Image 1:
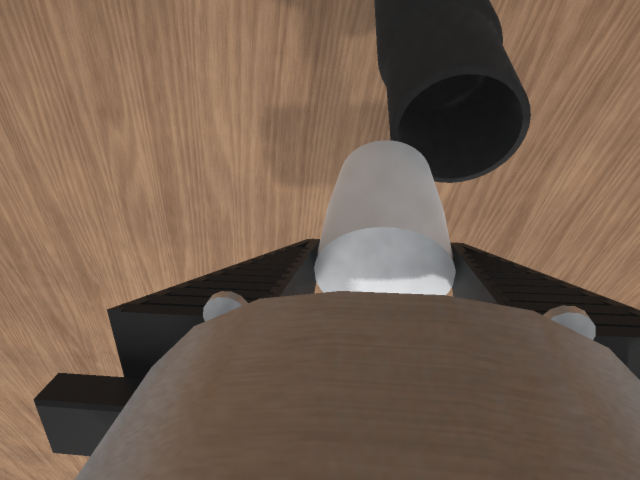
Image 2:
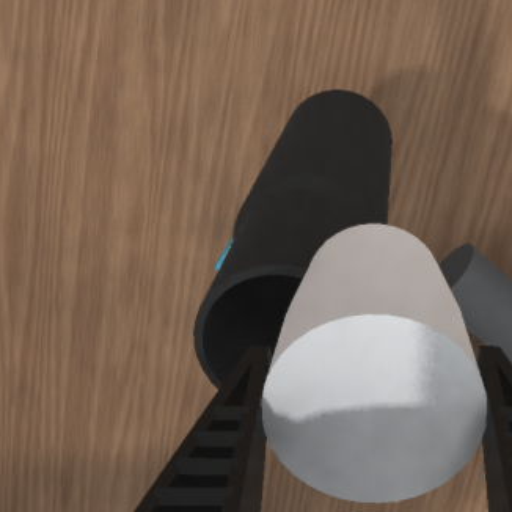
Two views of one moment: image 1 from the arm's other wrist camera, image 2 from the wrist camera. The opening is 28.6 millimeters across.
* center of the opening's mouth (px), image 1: (458, 131)
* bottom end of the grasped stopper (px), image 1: (384, 177)
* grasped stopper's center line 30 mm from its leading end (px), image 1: (383, 265)
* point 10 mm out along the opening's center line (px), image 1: (465, 156)
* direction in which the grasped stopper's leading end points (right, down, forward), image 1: [0.11, -0.72, 0.68]
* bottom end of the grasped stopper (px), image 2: (373, 284)
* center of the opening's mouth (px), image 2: (280, 345)
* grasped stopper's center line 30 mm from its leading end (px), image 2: (374, 398)
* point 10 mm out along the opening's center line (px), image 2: (270, 379)
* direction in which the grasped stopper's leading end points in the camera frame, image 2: [0.01, -0.31, 0.95]
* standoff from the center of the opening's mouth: 1 mm
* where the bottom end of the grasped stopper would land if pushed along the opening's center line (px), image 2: (373, 282)
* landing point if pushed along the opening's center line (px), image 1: (384, 176)

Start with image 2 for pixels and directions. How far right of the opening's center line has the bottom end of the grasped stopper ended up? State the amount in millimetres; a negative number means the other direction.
14

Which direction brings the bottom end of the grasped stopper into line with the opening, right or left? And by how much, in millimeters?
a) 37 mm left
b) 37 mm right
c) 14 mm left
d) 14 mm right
c

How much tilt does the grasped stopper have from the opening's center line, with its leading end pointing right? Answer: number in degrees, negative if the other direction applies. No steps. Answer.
-3

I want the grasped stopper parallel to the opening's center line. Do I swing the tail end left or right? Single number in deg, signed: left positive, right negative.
3

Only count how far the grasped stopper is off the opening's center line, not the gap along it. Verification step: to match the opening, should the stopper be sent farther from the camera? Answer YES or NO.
YES
